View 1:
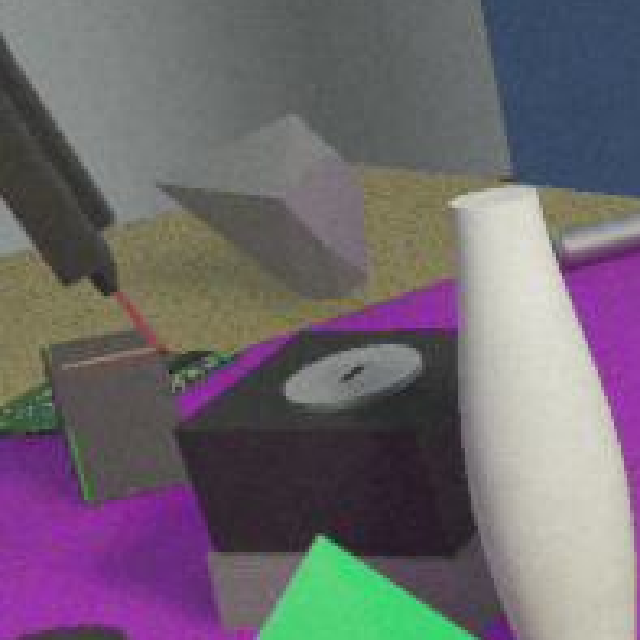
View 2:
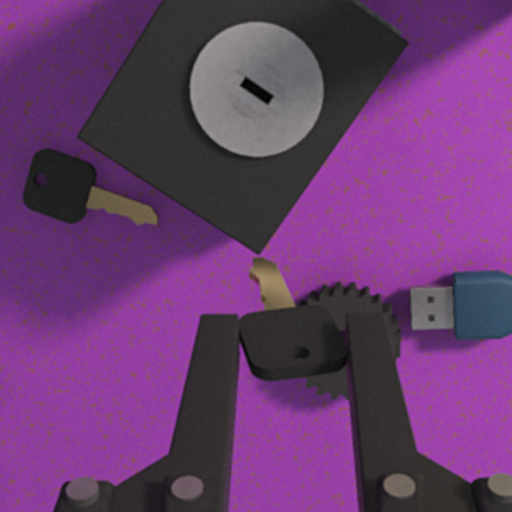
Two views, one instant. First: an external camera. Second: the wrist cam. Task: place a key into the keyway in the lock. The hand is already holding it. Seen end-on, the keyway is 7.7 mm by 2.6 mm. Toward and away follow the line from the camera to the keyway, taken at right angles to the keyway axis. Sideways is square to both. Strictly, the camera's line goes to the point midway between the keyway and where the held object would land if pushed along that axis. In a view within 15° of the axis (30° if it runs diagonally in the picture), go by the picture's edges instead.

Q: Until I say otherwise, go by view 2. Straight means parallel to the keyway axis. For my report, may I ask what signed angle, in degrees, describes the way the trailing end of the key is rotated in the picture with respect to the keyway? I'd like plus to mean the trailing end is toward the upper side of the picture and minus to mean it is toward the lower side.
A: -14°

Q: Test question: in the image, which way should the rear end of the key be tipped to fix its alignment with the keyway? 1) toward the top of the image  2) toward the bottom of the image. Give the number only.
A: 1

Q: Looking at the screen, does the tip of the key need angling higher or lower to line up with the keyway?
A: Lower

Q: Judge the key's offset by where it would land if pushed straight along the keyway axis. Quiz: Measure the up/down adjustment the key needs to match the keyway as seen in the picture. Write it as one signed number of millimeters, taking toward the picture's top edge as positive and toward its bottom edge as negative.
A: +35.0 mm

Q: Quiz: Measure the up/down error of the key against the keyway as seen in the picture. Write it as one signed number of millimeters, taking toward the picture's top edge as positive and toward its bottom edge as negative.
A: -35.0 mm

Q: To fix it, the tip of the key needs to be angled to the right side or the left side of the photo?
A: It needs to be angled to the right side.

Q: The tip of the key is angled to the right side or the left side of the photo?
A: It is angled to the left side.

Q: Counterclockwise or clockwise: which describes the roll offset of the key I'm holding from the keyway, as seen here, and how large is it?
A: Counterclockwise, 35°.

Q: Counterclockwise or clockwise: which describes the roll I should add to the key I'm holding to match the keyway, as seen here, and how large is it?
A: Clockwise, 35°.
